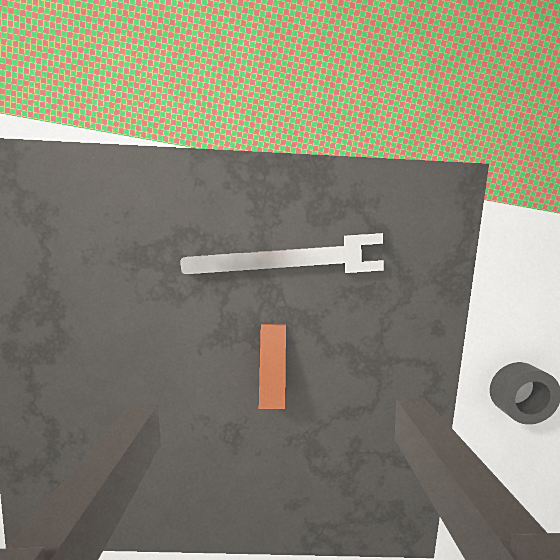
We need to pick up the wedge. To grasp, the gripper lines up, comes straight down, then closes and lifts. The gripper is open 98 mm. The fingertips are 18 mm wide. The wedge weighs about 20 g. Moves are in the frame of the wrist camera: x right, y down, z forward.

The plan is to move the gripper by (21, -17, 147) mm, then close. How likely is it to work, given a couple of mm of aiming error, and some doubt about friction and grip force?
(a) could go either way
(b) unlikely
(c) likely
b

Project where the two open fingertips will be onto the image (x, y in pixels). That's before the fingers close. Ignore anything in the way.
(247, 326) and (356, 324)

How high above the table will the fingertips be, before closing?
5 mm
